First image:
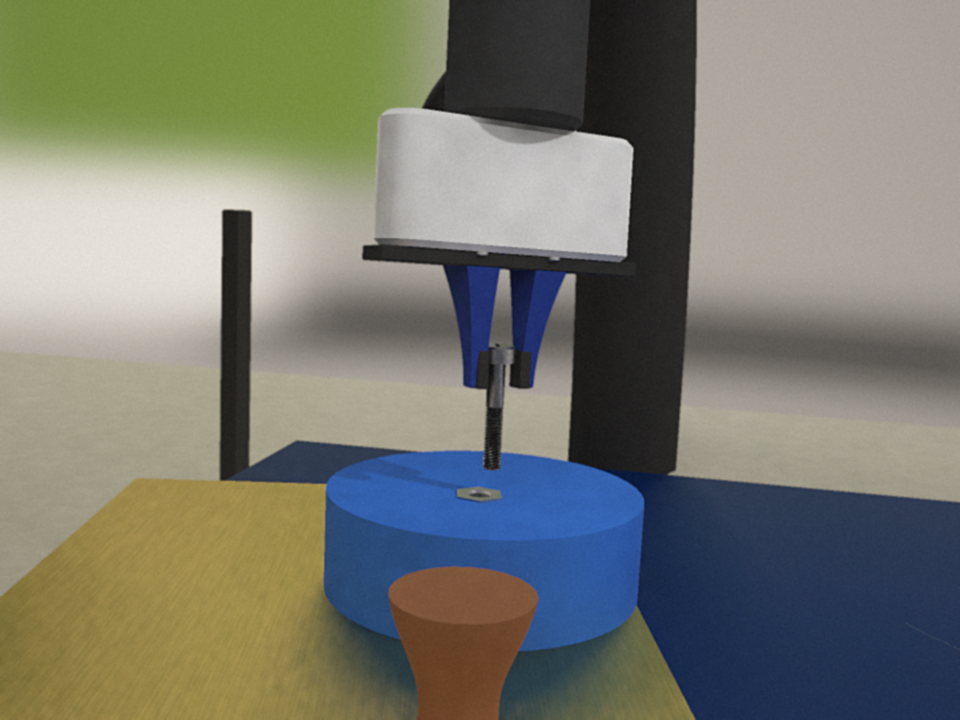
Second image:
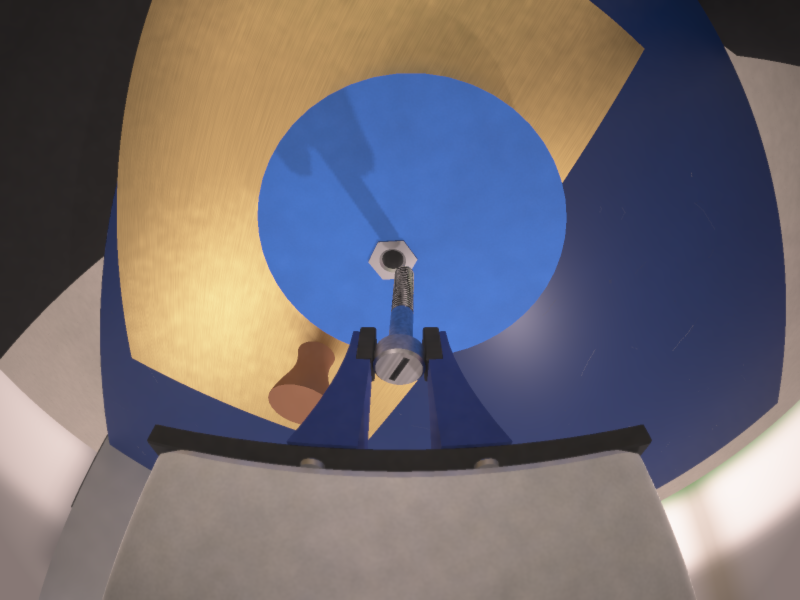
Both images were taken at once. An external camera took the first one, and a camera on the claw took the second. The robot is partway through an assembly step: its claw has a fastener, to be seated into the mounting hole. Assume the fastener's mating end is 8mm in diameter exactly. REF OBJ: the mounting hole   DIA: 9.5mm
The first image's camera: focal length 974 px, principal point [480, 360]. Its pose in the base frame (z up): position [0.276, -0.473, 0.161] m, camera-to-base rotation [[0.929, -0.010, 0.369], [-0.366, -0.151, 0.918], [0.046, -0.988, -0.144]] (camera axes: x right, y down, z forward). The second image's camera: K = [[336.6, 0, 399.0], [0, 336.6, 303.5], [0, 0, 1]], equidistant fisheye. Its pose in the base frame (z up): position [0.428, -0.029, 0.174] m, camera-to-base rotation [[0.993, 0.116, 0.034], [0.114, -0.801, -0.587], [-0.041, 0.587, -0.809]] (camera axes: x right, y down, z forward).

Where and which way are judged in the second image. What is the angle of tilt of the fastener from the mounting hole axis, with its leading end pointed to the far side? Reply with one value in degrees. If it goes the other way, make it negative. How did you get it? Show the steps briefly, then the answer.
If it were straight, the fastener would be seen about 31° from end-on
It's seen about 31° from end-on
Its back end leans 31 - 31 = 0°
=> 0
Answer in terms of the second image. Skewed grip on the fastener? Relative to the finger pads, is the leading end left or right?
right
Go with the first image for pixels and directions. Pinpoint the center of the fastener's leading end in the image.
[491, 468]
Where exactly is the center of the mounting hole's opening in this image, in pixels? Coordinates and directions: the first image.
[479, 493]
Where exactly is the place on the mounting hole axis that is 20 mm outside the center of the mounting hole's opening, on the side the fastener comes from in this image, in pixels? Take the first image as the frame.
[481, 447]
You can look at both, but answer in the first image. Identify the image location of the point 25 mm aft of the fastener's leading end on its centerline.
[494, 411]
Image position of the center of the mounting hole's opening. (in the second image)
[392, 260]
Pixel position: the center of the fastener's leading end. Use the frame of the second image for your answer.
[404, 273]
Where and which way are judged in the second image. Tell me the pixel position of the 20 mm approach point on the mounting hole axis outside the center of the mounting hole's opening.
[389, 285]
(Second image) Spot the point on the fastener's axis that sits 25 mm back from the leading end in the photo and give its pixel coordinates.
[402, 310]
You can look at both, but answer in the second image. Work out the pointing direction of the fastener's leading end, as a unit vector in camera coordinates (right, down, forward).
[0.04, -0.59, 0.81]
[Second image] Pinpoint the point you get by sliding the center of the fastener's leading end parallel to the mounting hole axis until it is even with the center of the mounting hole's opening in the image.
[405, 261]
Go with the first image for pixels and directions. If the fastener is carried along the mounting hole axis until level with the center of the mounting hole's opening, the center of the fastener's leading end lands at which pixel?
[490, 492]
